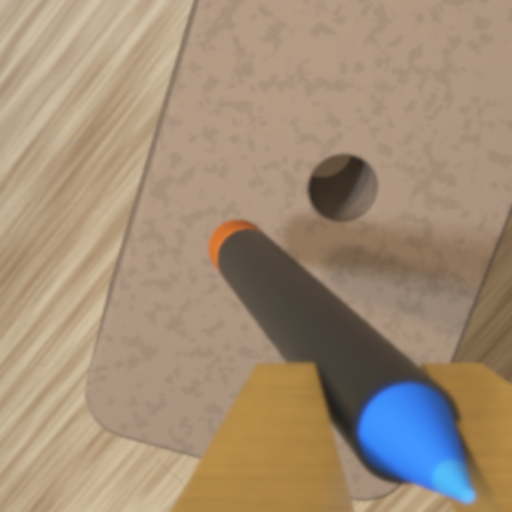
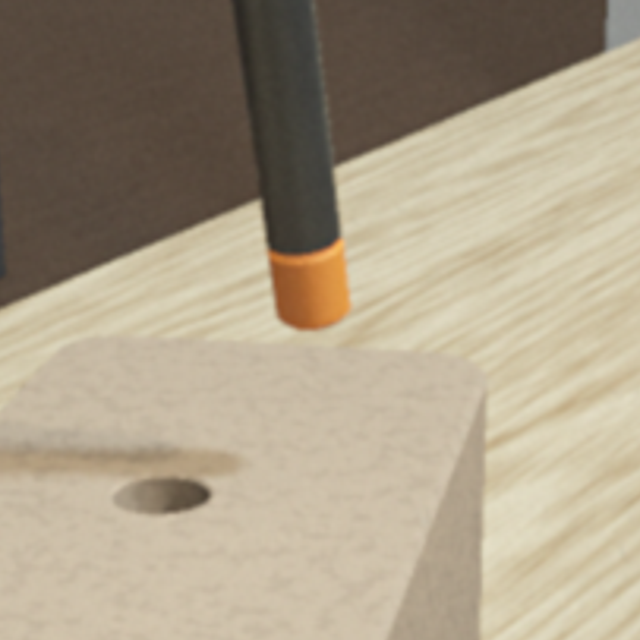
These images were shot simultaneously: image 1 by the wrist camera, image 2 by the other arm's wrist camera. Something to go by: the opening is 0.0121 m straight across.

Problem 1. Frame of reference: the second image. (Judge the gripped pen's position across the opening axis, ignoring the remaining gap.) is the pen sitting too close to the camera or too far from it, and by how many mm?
too far from the camera, 5.3 mm

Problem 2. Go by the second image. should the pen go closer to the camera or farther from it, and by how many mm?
closer to the camera, 5.3 mm
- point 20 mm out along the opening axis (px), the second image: [155, 339]
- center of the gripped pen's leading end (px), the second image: [314, 317]
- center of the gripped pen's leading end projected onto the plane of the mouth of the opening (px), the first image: [232, 213]

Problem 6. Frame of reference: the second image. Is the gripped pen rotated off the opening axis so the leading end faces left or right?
right

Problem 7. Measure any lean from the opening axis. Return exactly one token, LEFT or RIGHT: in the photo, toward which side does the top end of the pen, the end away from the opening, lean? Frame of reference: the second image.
LEFT
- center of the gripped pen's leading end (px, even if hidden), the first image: [236, 246]
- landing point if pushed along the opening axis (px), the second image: [315, 473]
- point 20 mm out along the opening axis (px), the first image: [359, 219]
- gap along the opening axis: 20.3 mm
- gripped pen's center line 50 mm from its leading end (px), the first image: [304, 320]
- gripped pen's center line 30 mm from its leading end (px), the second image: [282, 80]
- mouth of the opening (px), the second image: [161, 494]
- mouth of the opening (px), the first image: [343, 189]

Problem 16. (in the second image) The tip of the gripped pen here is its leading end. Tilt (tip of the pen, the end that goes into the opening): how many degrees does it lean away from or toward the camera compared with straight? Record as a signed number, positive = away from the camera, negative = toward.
7°

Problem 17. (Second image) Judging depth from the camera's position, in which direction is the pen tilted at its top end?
Toward the camera's position
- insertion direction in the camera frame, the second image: [0.04, 0.90, 0.42]

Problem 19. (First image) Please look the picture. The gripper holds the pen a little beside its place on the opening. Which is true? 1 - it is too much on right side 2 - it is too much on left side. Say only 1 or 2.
2

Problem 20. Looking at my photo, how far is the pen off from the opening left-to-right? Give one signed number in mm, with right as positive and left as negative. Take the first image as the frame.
-19.7 mm
